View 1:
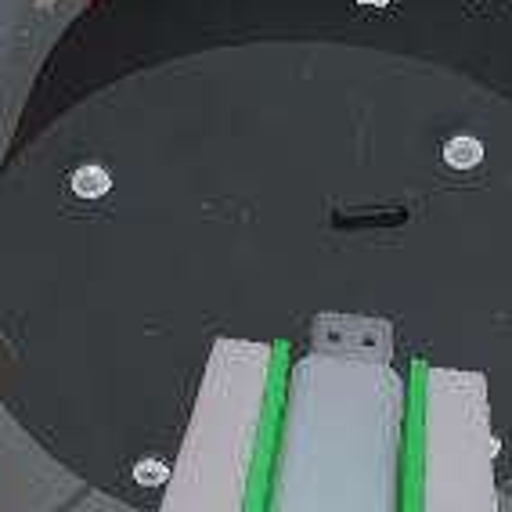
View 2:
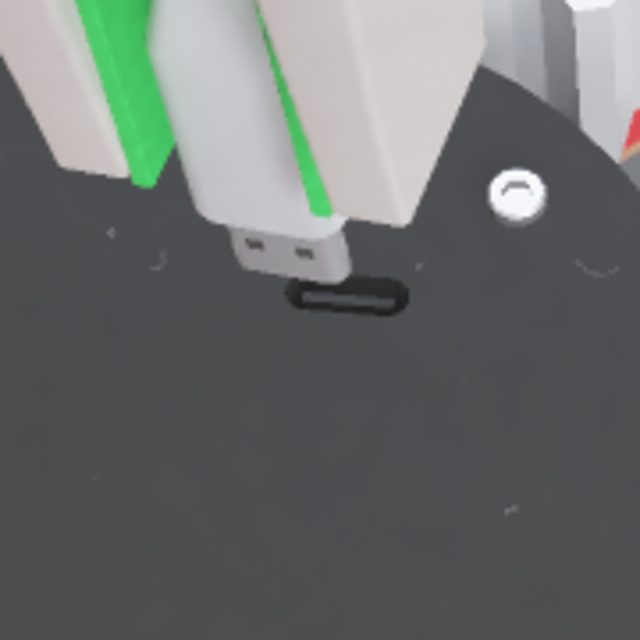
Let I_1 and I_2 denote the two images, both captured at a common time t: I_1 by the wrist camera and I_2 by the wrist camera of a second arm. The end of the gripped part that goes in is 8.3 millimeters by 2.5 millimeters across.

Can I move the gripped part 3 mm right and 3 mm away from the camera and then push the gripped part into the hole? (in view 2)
No. Tilt the gripped part's tail end 4 degrees right and 5 degrees toward the camera, pivoting on its tip. Turn it 10 degrees counterclockwise, as seen from its tail end. Then make that move, and slide it straight in.
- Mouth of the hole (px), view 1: (368, 217)
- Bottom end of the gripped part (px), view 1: (353, 322)
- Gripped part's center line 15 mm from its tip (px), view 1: (338, 455)
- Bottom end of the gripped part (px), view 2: (294, 264)
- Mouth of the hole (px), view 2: (347, 293)
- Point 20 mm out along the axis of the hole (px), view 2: (323, 132)
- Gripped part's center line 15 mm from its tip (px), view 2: (256, 125)
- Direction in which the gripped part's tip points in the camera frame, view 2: [0.07, 0.73, 0.69]
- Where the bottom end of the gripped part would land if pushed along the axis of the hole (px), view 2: (307, 340)
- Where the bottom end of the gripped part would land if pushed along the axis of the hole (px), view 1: (353, 247)
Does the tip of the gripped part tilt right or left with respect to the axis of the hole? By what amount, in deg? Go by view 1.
Right, 5 degrees
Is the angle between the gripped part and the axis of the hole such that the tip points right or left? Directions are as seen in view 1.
Right
